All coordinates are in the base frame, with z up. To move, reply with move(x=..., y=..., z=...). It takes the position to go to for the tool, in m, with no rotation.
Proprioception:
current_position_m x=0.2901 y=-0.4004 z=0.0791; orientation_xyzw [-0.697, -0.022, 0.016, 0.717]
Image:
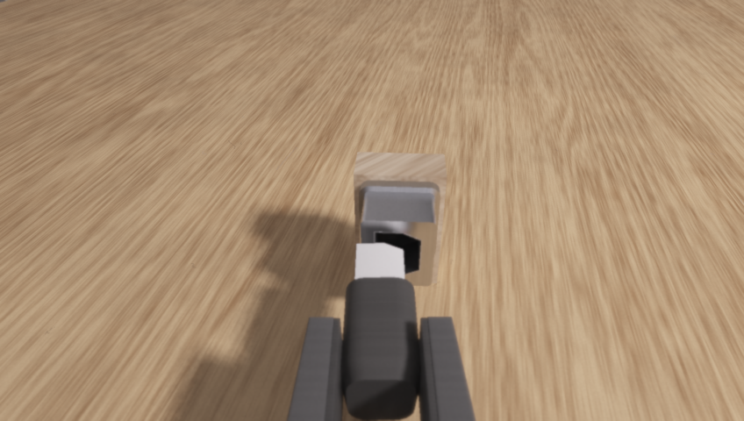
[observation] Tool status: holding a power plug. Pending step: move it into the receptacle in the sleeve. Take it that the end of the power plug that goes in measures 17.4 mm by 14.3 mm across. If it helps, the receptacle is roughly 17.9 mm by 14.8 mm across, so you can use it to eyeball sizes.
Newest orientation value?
[-0.697, -0.022, 0.016, 0.717]
